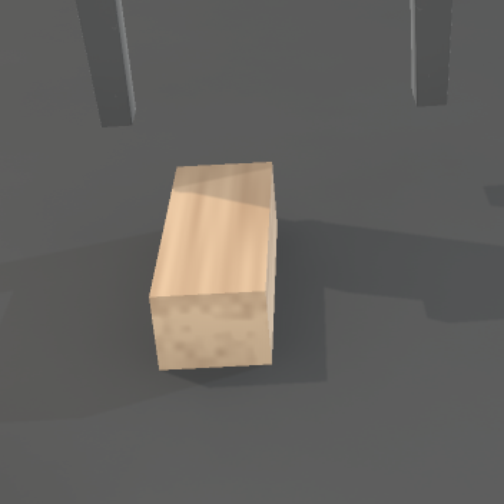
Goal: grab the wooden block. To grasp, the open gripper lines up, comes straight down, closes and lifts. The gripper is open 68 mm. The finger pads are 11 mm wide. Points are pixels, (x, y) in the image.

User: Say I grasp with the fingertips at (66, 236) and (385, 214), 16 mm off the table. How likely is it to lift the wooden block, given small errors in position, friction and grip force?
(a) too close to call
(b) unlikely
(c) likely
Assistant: a
